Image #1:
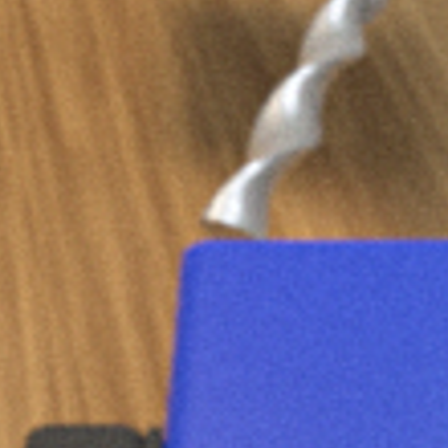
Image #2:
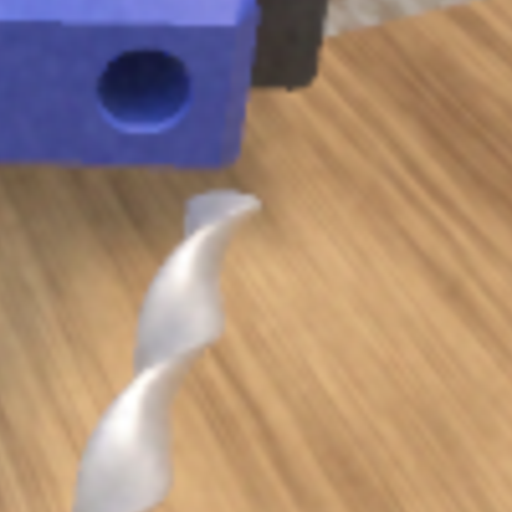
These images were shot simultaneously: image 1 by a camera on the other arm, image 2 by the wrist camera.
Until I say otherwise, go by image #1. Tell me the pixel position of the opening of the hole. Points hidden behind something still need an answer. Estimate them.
(302, 298)

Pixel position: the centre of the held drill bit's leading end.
(232, 236)

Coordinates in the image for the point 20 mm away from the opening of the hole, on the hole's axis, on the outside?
(301, 146)

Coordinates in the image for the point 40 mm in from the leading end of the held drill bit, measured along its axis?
(344, 26)

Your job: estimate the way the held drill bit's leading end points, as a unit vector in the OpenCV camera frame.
[-0.32, 0.49, -0.82]

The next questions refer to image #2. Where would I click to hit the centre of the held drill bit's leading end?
(223, 206)

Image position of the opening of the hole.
(144, 91)

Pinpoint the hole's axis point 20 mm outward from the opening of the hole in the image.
(159, 213)

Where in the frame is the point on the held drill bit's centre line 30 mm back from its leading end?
(140, 433)

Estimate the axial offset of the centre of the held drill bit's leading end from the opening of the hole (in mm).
12.0 mm

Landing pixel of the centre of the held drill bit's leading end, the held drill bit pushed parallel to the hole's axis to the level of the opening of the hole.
(211, 134)

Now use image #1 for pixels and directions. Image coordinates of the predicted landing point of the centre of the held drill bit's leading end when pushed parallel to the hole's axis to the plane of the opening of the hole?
(227, 333)

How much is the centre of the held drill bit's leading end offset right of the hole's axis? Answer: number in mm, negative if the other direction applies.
-6.8

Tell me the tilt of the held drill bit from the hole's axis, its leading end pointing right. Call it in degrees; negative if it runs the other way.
-18

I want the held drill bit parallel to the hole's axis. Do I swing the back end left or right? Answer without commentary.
left

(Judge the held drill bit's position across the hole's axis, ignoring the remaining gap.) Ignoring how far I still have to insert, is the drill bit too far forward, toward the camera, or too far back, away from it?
It's too far back.

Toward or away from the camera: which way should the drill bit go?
Toward the camera

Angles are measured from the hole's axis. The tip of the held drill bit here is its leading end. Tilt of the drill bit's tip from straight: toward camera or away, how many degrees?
Toward, 3°

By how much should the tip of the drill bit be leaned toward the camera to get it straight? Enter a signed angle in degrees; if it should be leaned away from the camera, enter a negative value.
-3°

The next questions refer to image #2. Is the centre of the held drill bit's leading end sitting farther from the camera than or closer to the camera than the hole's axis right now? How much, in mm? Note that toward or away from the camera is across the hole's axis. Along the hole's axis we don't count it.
farther, 6.2 mm

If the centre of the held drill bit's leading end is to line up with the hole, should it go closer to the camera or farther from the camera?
closer
